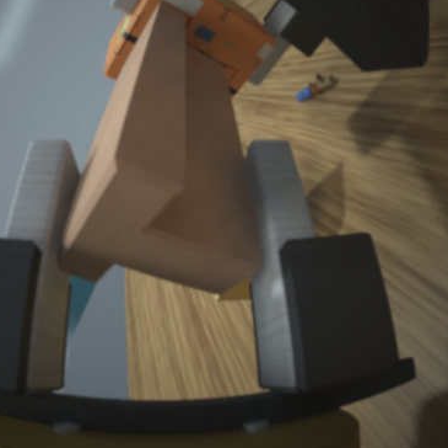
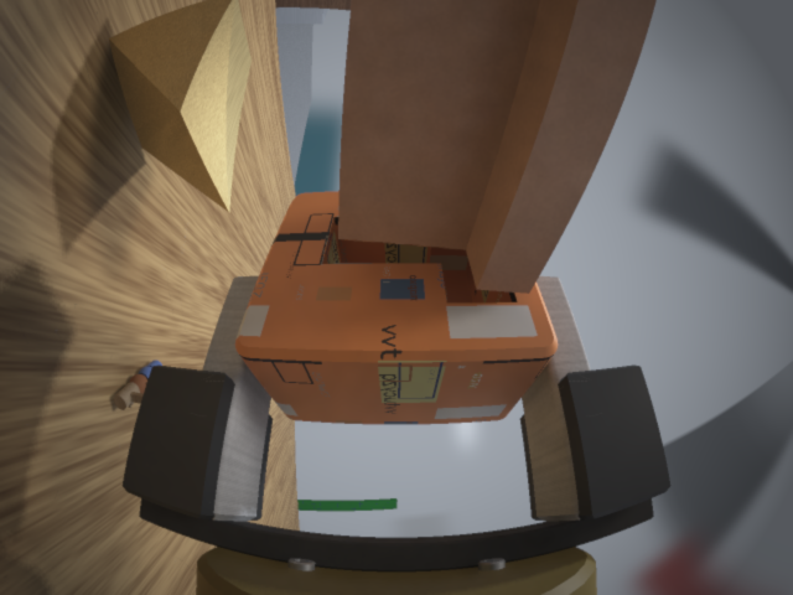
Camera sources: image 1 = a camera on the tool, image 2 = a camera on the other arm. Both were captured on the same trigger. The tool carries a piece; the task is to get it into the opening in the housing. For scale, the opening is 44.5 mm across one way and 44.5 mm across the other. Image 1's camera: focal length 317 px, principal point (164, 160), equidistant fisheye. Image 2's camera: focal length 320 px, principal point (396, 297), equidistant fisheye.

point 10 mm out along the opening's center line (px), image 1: (180, 69)
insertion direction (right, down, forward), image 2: [0.00, 0.66, 0.75]

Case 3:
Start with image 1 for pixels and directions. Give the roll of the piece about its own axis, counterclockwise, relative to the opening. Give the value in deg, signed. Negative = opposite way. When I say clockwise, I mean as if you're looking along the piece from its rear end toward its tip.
+1
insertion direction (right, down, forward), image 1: [-0.05, -0.70, 0.71]

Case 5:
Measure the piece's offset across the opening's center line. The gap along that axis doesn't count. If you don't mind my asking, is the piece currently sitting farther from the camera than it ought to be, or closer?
closer

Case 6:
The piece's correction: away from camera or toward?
Away from the camera.
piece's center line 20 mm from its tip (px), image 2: (443, 153)
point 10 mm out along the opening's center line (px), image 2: (414, 204)

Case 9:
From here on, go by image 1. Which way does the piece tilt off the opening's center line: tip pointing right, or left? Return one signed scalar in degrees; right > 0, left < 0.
+5

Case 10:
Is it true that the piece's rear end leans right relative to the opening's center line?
no
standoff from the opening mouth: 5 mm
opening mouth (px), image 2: (413, 237)

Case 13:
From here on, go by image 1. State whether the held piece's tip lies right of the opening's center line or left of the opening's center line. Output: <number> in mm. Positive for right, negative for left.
0
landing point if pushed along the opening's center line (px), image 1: (176, 52)
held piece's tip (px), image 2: (426, 228)

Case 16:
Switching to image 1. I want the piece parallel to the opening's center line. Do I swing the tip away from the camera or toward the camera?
toward

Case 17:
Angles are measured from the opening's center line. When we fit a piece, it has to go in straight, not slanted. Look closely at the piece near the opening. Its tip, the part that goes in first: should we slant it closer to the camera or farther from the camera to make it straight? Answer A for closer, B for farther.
A
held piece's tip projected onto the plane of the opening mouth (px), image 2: (425, 244)
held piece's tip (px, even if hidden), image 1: (177, 57)
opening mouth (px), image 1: (178, 59)
